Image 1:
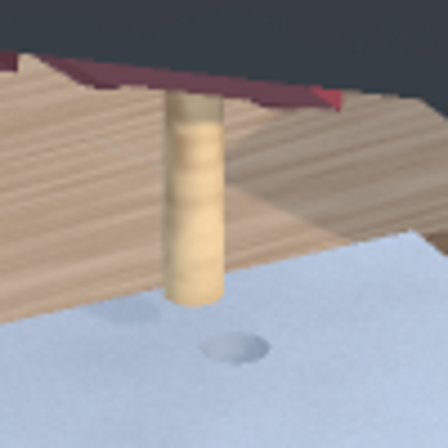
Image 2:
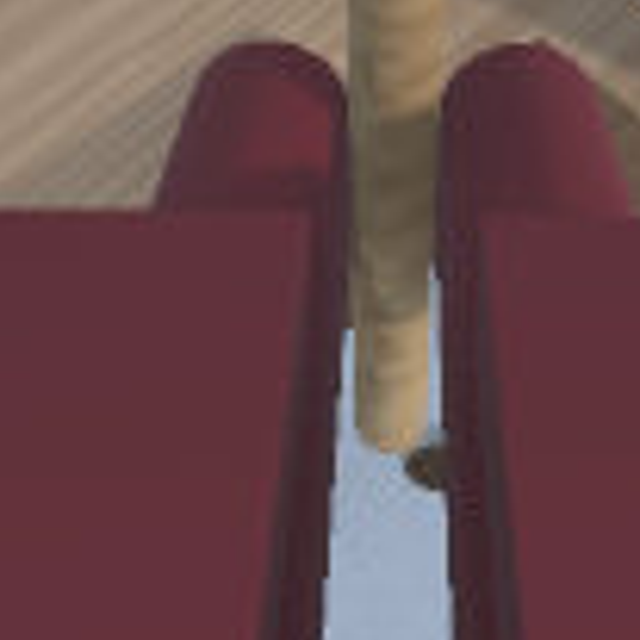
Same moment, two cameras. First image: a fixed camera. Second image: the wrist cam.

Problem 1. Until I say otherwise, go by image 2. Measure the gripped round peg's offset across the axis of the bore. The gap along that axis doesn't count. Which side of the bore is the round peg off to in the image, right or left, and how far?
Left, 4.6 mm
